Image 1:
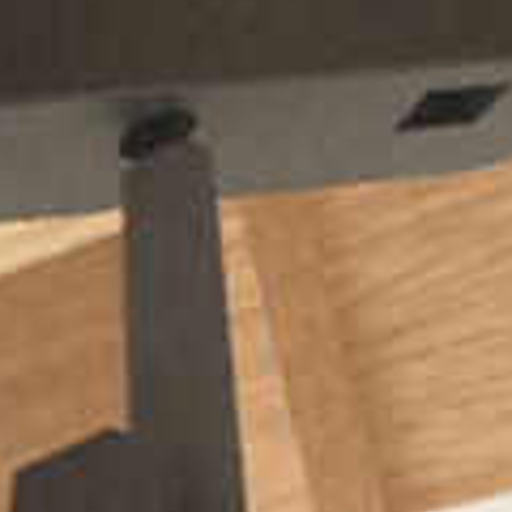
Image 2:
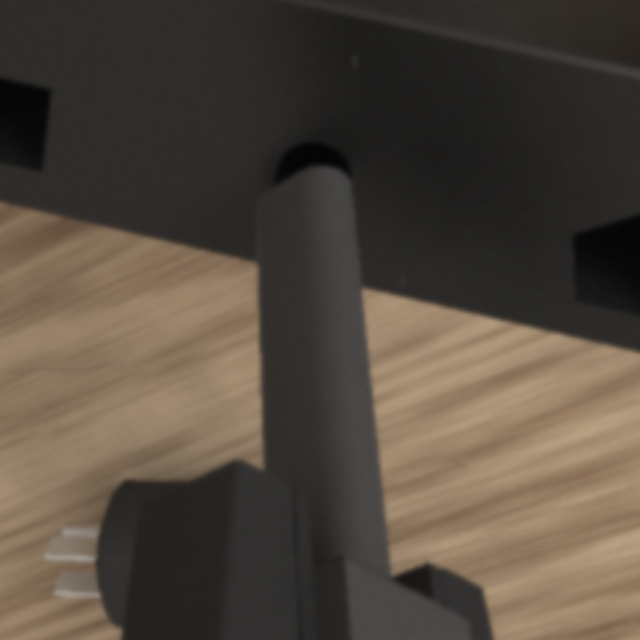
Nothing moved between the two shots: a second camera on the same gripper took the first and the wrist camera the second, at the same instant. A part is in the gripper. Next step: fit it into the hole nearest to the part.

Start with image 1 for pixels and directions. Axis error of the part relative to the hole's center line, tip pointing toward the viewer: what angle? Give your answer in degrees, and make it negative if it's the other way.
-19
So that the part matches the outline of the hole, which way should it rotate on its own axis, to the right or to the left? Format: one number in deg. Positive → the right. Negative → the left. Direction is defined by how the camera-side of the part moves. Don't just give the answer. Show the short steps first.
Across its tip, its midline runs from (132, 185) to (201, 145)
Matched to the hole, that would run from (158, 194) to (174, 136)
So it's rolled about 39° to the right
Final answer: -39
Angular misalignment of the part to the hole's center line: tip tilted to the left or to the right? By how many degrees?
7° right
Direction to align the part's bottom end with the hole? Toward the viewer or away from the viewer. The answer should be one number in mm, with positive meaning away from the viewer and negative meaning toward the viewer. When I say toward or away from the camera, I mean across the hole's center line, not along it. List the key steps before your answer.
Image 1: tip at (166, 166), hole at (157, 136)
Image 2: tip at (302, 192), hole at (309, 192)
Let g be the gap along the axis, d the offset away from image 1's camera, and s the offset to the right in image 1
s ≈ 0.3 mm
In image 1 it looks 3.7 mm out along the axis: 0.92 g + 0.38 d = 3.7
In image 2 it looks 0.2 mm out along the axis: 0.54 g - 0.81 d + 0.22 s = 0.2
Solving: g = 3.2 mm, d = 2.0 mm
Final answer: -2.0
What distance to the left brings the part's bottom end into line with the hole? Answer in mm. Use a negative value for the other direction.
0.3
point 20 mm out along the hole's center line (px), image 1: (191, 295)
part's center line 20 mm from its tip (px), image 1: (174, 306)
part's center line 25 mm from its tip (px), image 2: (314, 373)
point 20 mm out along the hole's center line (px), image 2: (290, 288)
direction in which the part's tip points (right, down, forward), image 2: [-0.01, -0.68, 0.73]
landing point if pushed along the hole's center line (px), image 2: (305, 178)
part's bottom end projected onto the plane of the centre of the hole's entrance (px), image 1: (161, 142)
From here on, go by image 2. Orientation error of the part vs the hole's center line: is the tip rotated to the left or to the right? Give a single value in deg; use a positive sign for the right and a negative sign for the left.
-12
